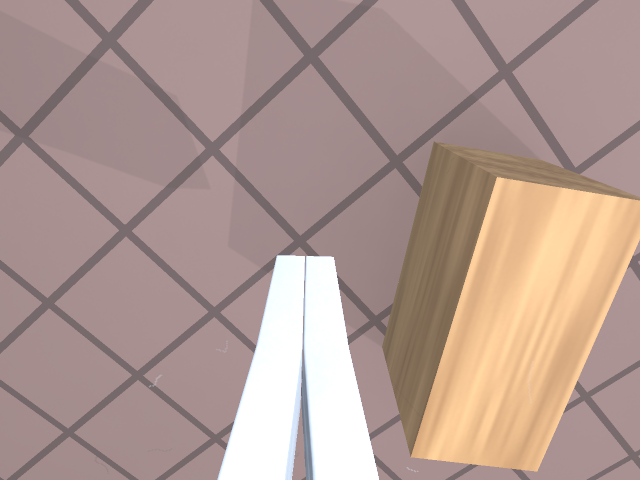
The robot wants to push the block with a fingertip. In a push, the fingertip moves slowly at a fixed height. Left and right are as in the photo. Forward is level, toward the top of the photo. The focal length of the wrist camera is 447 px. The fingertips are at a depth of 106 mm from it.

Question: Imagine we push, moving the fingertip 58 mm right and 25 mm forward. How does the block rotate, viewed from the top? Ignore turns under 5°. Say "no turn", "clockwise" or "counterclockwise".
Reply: clockwise
